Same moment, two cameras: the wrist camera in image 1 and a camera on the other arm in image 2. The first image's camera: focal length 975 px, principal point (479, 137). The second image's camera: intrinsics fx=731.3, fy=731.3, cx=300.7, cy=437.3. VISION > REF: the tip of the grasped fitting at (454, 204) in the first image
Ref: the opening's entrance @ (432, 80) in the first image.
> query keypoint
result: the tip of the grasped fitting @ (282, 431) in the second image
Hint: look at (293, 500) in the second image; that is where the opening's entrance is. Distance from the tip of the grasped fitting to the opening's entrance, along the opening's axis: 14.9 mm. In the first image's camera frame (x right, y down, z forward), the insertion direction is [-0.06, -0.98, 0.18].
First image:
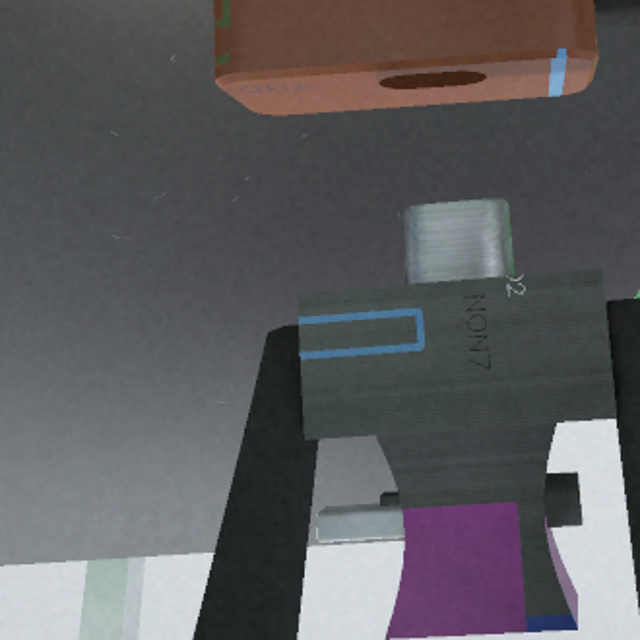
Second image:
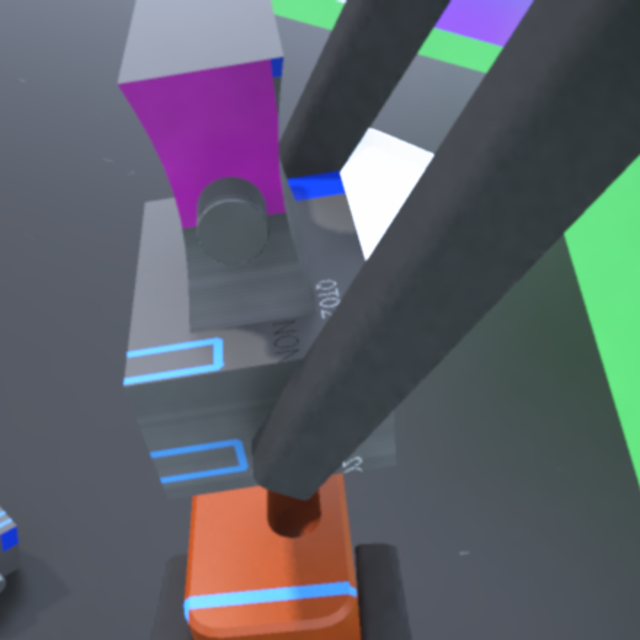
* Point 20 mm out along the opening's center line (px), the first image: (442, 249)
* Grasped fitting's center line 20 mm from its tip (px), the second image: (254, 293)
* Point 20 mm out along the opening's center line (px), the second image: (275, 390)
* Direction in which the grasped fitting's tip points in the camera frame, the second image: [0.12, 0.69, 0.71]
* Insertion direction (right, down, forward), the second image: [0.10, 0.71, 0.70]
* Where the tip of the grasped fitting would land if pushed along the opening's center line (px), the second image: (295, 510)
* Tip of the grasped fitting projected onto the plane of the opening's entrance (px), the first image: (447, 79)
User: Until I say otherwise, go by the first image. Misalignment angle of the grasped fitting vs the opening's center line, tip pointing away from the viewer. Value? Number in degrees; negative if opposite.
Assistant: -1
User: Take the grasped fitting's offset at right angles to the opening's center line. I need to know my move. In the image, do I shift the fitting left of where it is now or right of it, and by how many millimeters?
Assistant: Left of it, 2 mm
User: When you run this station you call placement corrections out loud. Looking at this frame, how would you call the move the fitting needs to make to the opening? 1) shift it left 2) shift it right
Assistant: 1
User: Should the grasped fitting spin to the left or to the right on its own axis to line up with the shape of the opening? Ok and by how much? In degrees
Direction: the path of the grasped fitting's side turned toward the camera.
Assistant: 3° right
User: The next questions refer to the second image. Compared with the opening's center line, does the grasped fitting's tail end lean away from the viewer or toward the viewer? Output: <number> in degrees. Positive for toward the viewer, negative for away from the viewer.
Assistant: 1
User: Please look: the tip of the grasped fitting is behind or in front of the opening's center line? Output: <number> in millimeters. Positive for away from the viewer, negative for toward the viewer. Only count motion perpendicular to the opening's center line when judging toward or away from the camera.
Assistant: -2
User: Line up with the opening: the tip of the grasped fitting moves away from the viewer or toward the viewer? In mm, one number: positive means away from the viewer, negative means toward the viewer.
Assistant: 2
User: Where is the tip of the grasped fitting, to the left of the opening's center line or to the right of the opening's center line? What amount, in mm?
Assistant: 0 mm
